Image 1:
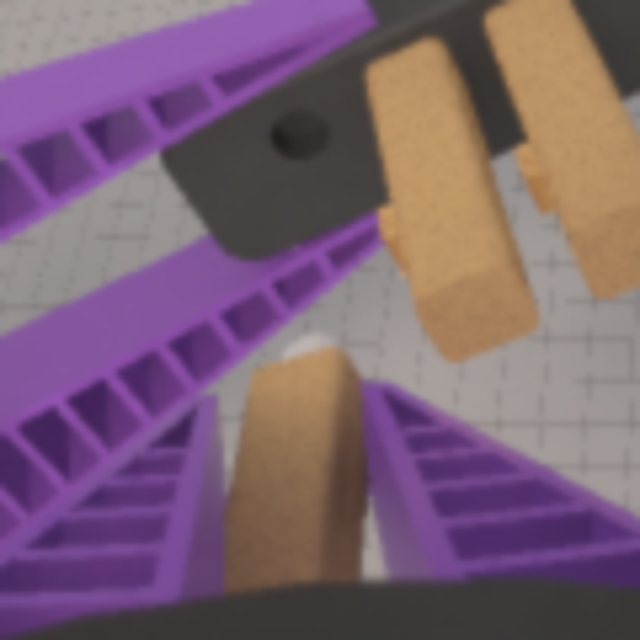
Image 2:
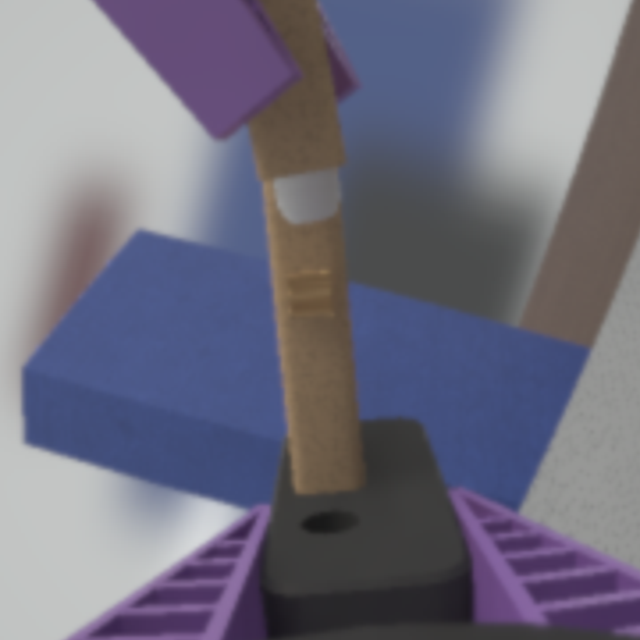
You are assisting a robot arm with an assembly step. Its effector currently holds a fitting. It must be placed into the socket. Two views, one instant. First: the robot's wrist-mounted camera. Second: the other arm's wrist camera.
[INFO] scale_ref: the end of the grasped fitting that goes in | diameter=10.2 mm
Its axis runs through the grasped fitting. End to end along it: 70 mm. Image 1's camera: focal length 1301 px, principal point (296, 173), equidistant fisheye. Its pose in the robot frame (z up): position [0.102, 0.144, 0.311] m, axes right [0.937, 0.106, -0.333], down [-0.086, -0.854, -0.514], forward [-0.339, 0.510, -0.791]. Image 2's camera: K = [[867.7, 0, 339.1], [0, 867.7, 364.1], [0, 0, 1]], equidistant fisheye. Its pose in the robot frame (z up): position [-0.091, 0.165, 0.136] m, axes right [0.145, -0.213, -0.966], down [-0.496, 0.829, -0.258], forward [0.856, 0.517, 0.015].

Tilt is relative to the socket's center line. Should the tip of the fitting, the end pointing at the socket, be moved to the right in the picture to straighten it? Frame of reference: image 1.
No
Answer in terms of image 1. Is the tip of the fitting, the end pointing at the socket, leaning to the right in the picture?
Yes
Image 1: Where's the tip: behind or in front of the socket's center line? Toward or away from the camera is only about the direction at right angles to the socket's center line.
Behind
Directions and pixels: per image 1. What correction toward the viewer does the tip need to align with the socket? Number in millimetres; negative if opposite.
2.7
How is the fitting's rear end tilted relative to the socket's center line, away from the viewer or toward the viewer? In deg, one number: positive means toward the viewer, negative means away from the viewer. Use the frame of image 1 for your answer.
2
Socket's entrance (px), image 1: (300, 135)
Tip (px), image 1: (318, 353)
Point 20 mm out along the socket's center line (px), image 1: (308, 202)
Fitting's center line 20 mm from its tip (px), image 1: (305, 452)
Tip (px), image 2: (312, 217)
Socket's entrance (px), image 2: (329, 522)
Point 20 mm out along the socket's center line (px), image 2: (319, 414)
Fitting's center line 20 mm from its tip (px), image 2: (289, 95)
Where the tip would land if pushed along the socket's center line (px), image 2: (341, 525)
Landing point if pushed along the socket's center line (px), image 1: (295, 149)
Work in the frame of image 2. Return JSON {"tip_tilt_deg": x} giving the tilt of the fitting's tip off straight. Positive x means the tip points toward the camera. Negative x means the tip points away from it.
{"tip_tilt_deg": -8}
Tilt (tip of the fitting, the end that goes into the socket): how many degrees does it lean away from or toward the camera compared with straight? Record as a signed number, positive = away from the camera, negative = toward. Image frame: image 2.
8°
